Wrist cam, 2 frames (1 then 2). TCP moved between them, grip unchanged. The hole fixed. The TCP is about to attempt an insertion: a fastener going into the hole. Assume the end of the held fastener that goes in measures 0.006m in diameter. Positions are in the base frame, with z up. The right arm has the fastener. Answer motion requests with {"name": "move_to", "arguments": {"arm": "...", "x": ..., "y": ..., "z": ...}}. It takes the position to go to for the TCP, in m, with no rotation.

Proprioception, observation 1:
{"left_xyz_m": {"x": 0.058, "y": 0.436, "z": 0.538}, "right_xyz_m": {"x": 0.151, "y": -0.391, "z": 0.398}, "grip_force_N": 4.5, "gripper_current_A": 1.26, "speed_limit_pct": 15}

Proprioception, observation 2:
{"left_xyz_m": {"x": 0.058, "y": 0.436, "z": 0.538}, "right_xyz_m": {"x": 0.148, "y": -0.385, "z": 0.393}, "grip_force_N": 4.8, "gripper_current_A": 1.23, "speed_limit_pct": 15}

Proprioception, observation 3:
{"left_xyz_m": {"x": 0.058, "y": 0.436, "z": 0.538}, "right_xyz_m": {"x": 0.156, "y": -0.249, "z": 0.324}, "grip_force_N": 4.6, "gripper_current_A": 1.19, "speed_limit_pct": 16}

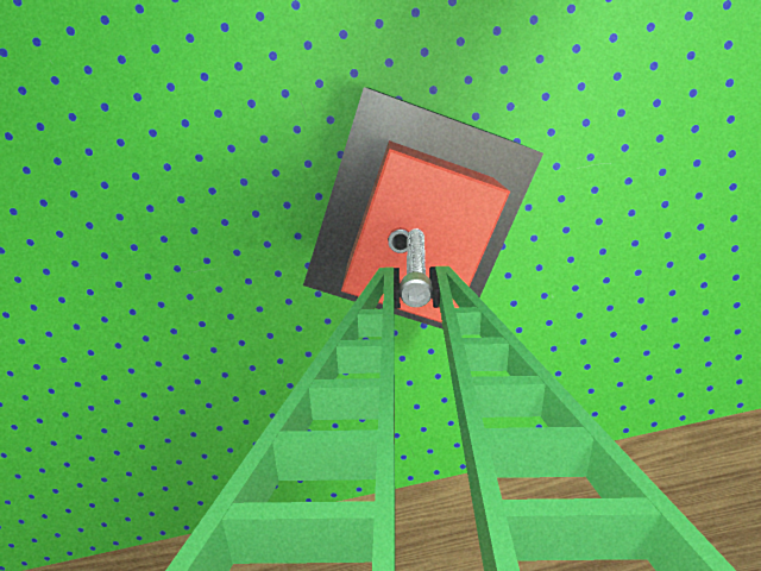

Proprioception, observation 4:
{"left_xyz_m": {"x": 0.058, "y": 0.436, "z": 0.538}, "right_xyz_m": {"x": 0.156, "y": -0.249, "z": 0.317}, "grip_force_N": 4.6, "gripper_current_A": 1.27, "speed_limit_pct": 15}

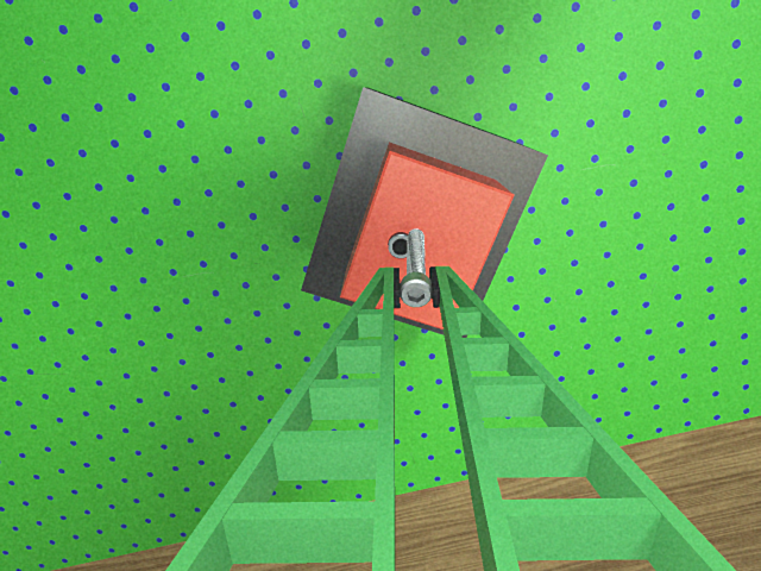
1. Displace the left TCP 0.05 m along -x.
{"name": "move_to", "arguments": {"arm": "left", "x": 0.008, "y": 0.436, "z": 0.538}}
